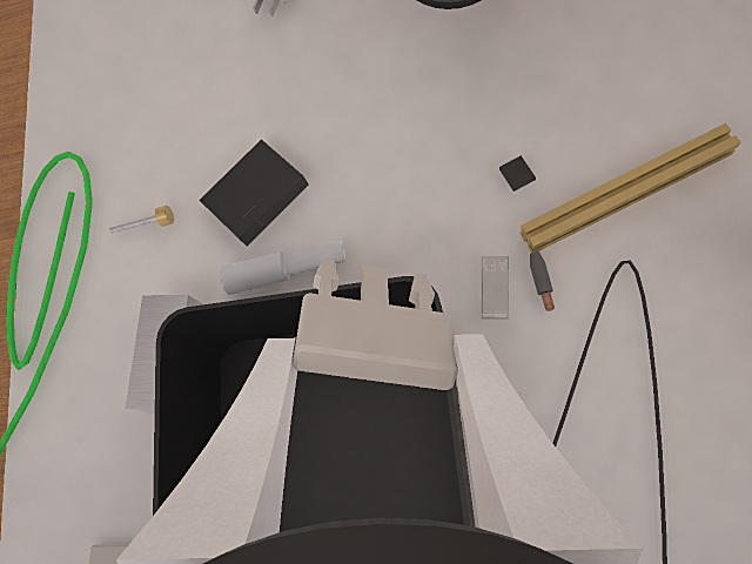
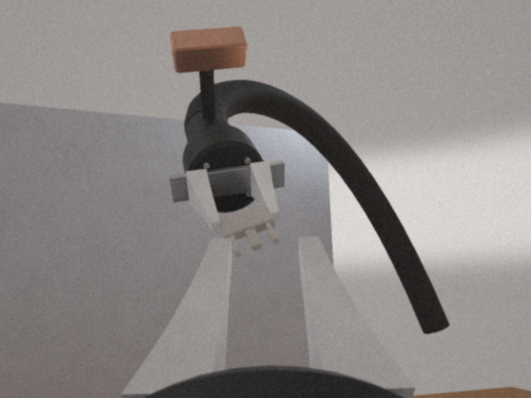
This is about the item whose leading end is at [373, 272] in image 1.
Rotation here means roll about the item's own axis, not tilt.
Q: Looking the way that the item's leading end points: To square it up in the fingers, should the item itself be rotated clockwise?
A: No

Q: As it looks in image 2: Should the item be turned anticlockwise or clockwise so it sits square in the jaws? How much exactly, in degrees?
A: Clockwise, 11°

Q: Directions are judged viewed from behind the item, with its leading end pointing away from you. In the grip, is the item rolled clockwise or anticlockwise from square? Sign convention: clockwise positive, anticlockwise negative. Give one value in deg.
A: +11

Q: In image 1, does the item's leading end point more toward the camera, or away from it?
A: Away
